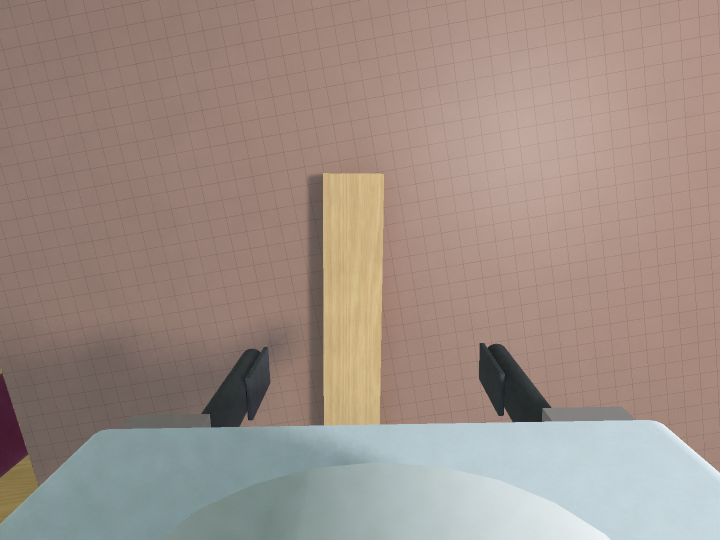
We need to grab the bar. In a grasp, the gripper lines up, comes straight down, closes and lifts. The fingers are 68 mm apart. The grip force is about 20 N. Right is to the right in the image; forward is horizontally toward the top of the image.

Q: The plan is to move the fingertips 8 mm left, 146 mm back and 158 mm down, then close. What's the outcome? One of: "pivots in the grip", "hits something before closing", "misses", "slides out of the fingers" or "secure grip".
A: secure grip
